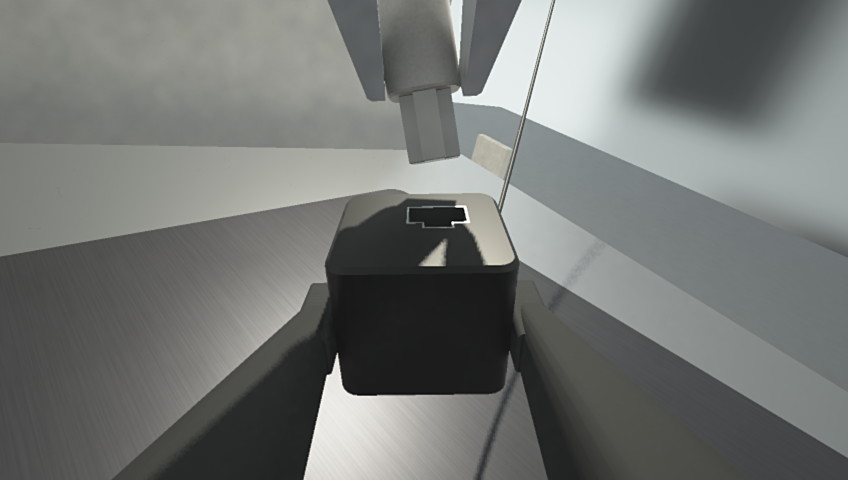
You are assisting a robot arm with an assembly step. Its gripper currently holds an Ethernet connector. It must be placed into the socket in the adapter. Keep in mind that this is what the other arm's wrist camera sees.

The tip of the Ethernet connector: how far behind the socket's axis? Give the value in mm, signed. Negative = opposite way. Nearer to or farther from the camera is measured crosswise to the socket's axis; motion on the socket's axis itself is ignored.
11.7
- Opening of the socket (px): (437, 214)
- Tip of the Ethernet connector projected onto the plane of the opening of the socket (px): (435, 193)
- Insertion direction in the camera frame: [0.02, 0.88, 0.48]
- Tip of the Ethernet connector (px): (435, 160)

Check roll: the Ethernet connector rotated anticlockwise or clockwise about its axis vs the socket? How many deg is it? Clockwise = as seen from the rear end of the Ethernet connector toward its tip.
Clockwise, 1 degree
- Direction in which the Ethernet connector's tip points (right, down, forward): [0.16, 0.98, 0.11]
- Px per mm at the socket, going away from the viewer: 2.0

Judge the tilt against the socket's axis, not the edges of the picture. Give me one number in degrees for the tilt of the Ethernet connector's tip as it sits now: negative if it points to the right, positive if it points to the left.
-9°

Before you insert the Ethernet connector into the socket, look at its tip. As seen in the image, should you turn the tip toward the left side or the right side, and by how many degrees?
The left side, 9 degrees

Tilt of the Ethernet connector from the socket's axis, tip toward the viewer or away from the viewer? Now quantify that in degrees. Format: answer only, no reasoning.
Toward, 22 degrees

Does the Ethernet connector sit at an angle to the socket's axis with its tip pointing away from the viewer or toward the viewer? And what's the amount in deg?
Toward, 22 degrees
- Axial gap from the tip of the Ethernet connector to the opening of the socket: 8.1 mm
